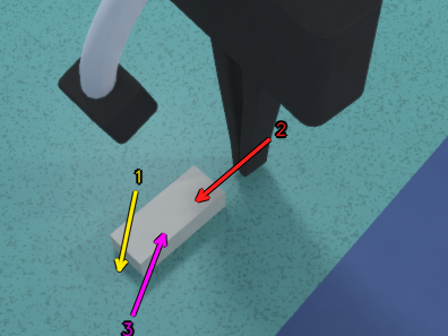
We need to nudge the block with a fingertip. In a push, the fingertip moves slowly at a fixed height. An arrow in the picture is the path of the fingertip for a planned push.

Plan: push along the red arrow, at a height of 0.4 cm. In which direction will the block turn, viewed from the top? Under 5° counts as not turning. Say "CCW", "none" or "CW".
none
